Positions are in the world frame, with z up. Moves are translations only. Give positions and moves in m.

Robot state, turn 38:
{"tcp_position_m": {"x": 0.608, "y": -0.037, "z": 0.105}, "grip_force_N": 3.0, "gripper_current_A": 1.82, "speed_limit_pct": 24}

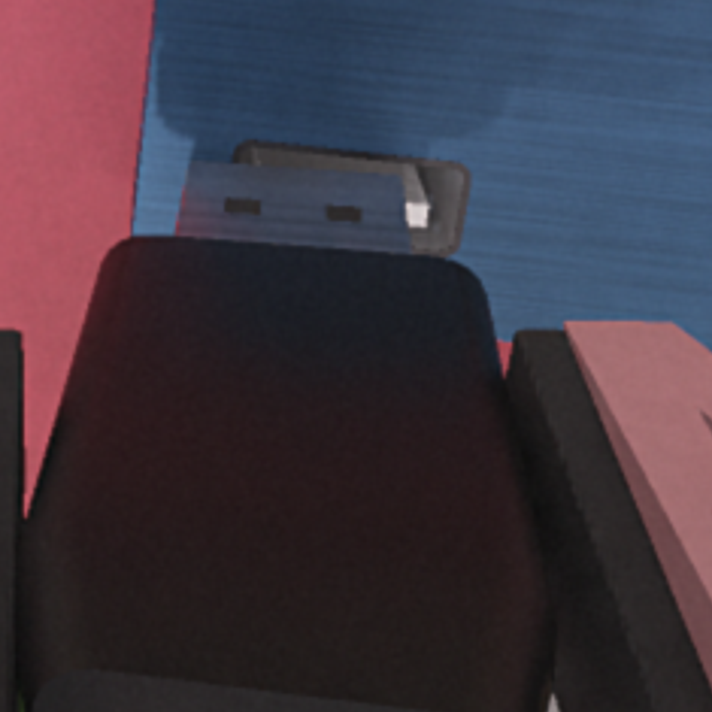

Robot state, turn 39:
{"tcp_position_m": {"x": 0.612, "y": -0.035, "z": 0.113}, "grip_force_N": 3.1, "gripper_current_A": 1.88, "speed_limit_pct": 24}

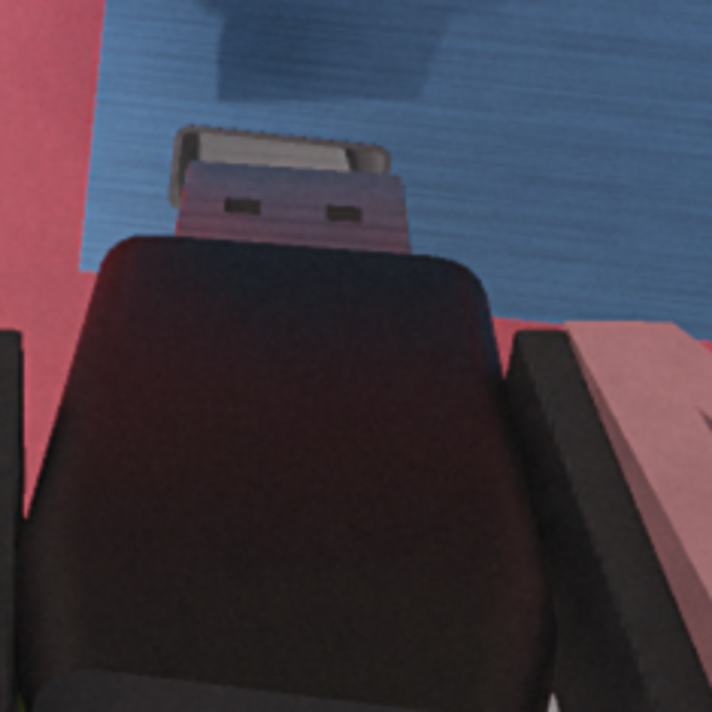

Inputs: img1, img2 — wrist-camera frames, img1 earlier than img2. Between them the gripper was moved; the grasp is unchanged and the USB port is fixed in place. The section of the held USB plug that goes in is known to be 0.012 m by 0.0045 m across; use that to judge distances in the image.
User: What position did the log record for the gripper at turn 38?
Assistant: {"x": 0.608, "y": -0.037, "z": 0.105}
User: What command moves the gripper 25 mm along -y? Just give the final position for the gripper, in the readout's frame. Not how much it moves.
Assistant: {"x": 0.612, "y": -0.060, "z": 0.113}
